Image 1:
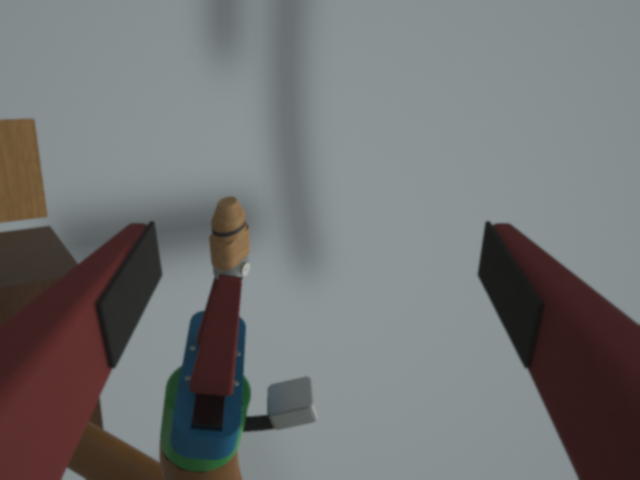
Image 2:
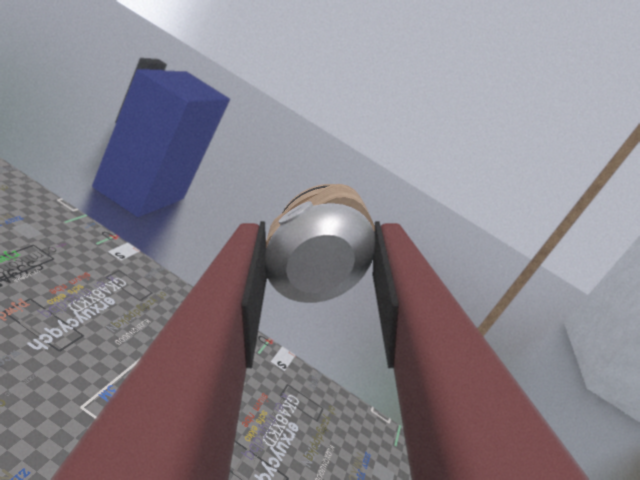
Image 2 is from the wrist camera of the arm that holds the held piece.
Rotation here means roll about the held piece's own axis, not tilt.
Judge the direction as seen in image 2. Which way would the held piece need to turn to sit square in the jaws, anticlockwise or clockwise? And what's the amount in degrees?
clockwise, 31°
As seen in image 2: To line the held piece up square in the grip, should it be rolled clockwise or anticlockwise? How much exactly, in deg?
clockwise, 31°
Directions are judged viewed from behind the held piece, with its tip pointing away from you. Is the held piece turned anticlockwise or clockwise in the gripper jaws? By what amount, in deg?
anticlockwise, 31°
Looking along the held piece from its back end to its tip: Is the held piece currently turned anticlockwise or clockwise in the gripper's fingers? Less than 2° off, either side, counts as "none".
anticlockwise
